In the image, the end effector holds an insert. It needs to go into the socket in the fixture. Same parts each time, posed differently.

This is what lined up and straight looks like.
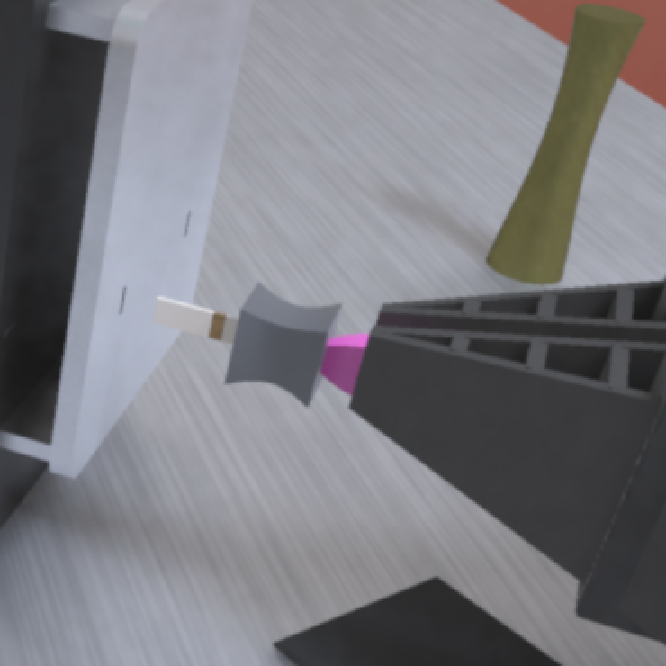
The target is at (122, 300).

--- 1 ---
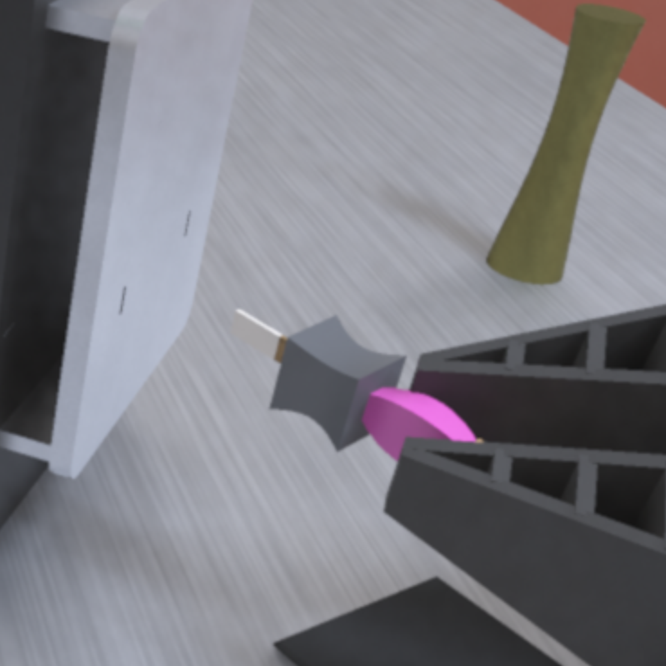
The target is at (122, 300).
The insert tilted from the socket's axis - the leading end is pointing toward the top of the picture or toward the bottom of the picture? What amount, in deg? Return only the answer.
14 degrees up

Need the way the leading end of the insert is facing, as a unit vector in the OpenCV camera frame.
[-0.67, -0.53, 0.52]

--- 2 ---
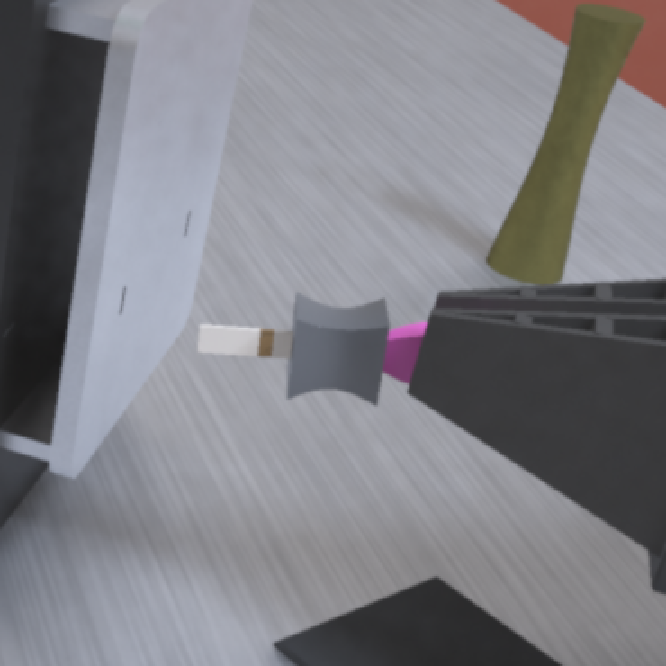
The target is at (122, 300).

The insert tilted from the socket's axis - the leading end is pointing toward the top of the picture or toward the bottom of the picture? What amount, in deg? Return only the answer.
11 degrees down

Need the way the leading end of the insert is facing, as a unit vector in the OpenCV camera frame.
[-0.99, -0.09, 0.12]

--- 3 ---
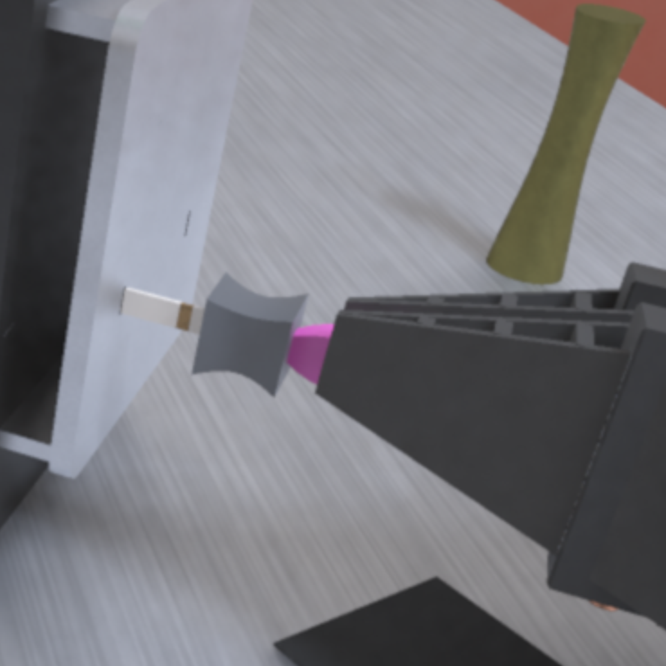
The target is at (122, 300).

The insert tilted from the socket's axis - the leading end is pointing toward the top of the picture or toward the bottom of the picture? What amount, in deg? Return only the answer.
0 degrees

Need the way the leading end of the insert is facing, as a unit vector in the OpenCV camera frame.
[-0.93, -0.30, 0.23]

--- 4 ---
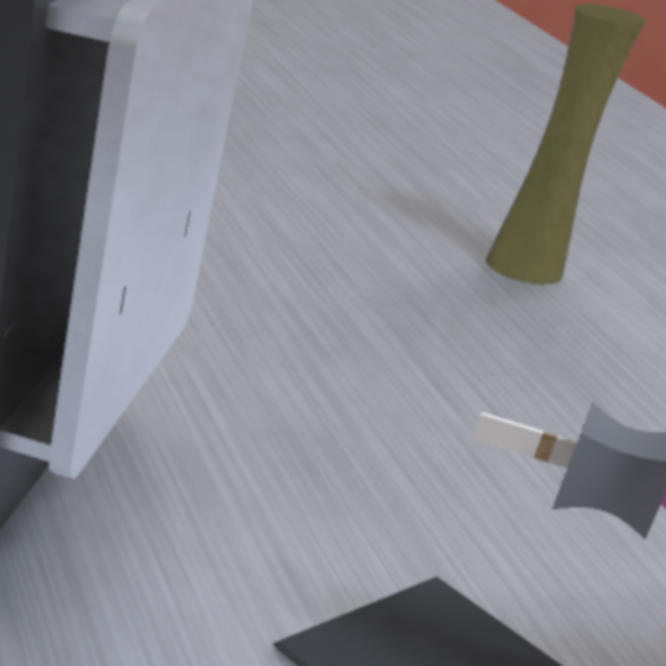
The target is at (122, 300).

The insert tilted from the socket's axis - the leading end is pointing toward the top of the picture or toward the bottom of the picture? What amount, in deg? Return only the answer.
2 degrees up

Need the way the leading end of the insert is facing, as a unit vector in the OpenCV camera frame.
[-0.89, -0.34, 0.31]

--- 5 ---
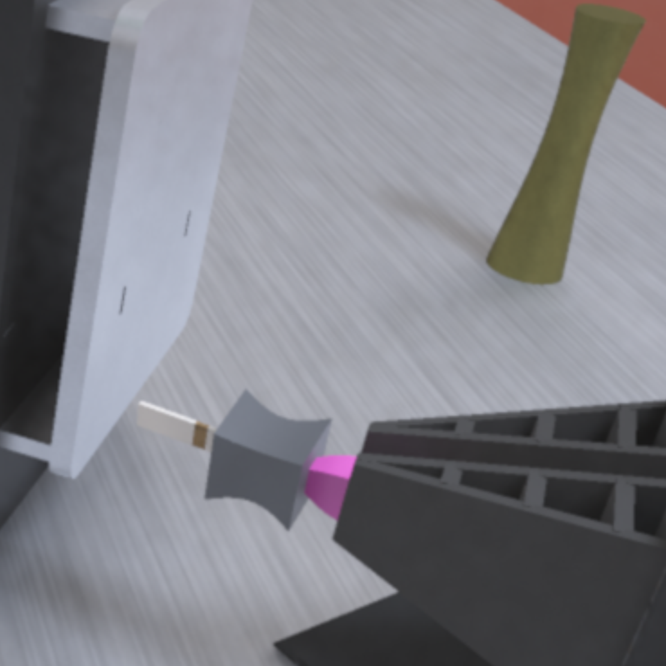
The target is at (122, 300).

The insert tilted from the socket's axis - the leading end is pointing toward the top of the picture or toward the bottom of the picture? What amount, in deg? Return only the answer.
3 degrees up

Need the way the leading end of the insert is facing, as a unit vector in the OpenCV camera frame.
[-0.88, -0.36, 0.32]

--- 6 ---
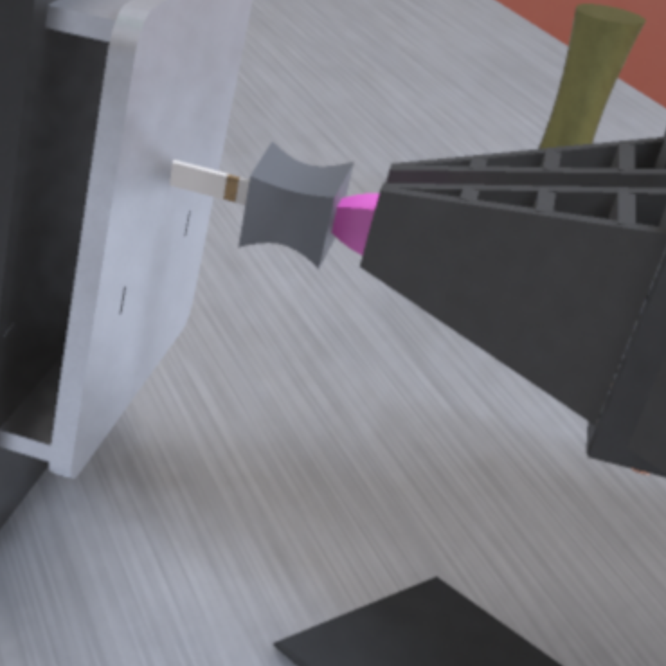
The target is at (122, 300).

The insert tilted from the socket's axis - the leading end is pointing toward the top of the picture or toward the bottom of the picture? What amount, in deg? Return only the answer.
1 degree up

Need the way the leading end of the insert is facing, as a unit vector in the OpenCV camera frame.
[-0.92, -0.31, 0.25]

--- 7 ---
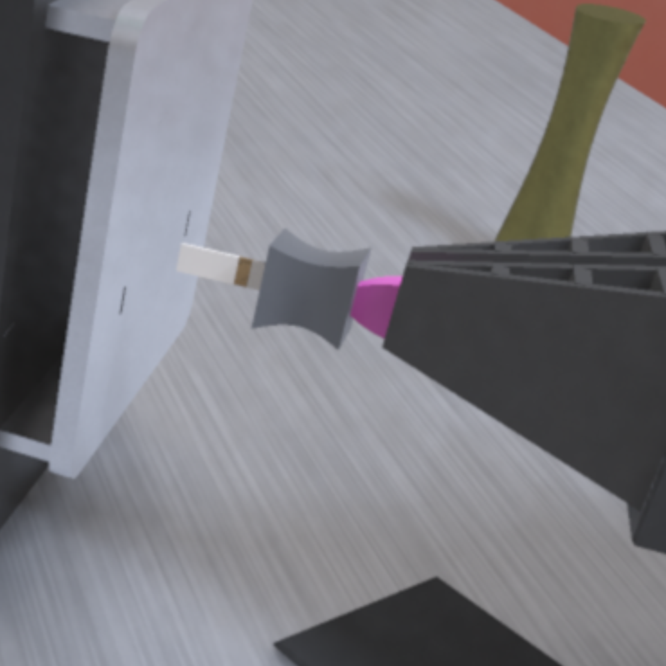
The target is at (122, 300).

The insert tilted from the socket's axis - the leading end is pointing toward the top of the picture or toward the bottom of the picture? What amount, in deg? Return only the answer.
1 degree down

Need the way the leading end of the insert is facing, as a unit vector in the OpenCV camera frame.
[-0.93, -0.28, 0.24]
